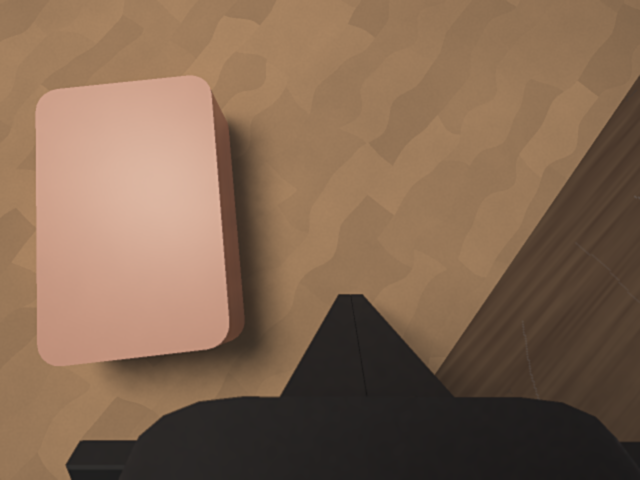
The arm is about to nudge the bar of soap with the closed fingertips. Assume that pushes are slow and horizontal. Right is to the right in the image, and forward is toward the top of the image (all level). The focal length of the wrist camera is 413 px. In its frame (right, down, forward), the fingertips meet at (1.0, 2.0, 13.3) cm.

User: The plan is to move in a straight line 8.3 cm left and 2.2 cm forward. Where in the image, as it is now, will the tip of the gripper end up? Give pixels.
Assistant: (99, 234)

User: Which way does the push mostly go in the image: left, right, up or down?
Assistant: left

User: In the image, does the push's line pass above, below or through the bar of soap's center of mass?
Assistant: Below it

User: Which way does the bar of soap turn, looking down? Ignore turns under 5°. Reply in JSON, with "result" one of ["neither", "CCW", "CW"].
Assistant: {"result": "CW"}

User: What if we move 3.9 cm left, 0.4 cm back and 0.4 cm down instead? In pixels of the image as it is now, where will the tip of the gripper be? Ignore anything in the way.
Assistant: (232, 313)

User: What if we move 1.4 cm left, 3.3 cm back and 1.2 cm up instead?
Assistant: (303, 420)

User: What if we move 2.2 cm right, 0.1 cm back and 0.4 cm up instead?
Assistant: (422, 303)

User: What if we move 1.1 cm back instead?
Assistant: (350, 336)
